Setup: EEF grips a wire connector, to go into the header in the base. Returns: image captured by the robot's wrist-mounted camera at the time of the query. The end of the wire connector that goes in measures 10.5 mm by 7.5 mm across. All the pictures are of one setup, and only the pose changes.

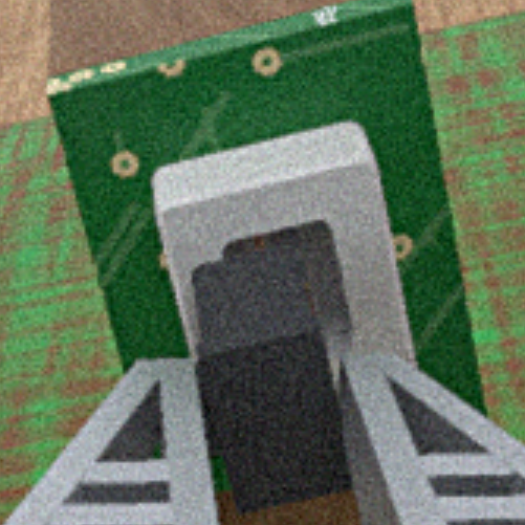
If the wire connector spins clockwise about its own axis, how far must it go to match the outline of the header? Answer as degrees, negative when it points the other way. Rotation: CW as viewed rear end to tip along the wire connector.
0
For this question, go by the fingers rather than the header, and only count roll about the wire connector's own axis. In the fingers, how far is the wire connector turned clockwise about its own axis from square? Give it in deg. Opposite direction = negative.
-13
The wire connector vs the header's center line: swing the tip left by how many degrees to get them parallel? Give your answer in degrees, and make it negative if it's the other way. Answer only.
0
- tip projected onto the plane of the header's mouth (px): (254, 306)
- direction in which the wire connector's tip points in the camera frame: [0.04, -0.46, 0.89]

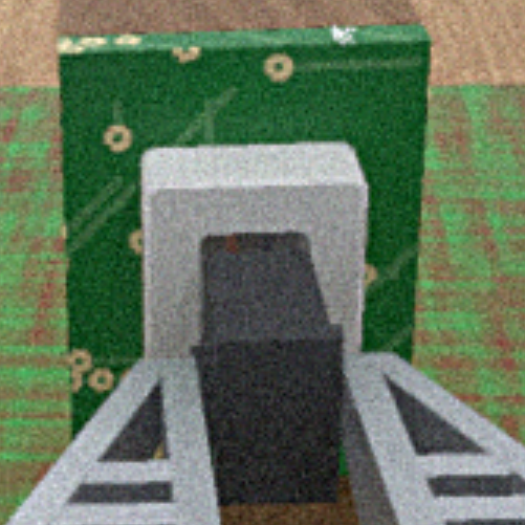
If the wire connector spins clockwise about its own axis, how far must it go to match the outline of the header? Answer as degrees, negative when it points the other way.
0
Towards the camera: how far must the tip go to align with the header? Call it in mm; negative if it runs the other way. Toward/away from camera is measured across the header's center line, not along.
0.0
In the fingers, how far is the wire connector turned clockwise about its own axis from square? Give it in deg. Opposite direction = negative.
0
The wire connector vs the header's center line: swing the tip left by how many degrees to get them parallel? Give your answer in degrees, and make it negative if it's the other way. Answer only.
0
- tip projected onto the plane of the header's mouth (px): (254, 302)
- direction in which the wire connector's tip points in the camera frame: [0.04, -0.46, 0.89]

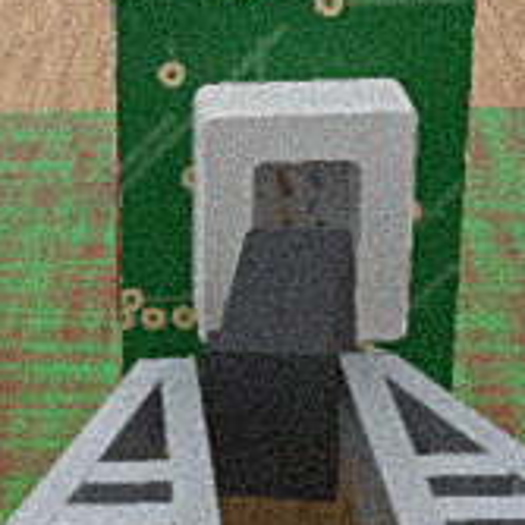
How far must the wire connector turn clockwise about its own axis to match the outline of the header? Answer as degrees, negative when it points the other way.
4
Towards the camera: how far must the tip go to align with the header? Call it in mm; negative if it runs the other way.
0.8
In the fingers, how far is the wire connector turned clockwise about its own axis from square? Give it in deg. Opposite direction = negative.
-5
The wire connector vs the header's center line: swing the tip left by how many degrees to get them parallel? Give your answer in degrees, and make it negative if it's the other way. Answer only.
16
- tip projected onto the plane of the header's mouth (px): (290, 246)
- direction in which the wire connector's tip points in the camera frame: [0.25, -0.60, 0.76]
